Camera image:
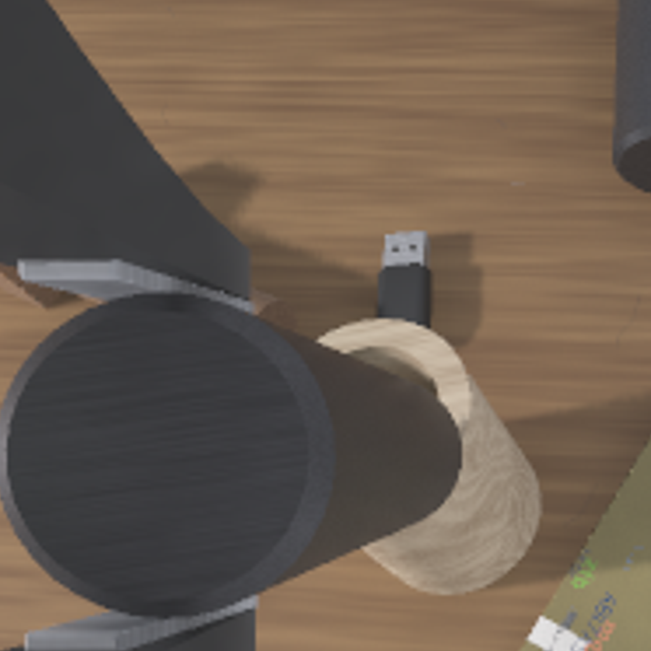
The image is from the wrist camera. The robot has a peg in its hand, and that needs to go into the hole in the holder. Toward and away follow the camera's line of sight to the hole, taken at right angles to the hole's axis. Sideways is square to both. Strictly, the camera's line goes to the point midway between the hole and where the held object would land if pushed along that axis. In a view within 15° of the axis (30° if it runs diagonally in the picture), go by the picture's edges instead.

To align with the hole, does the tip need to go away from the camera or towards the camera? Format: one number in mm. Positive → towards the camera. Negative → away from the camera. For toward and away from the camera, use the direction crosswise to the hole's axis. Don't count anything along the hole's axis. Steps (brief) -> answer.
Tip at (386,453), hole at (366,413)
Gap along the axis ≈ 6.0 mm
Pushed straight in, it lands at (396,464)
Its miss has a component of 58.9 px towards the camera
Scale that way ≈ 4.14 px/mm
Offset = 58.9 / 4.14 = 14.2 mm
=> -14.2
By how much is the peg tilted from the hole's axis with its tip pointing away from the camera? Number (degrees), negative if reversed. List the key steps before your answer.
Tip at (386,453)
50 mm back along its center line: (334,454)
If it were straight, that would be at (273,336)
The difference has a component of 110.1 px towards the camera
At about 5.26 px/mm, that's 110.1 / 5.26 = 20.9 mm
Its tail end leans asin(20.9 / 50) = 25° that way, so its tip points away from the camera
=> 25
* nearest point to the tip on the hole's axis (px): (355,401)
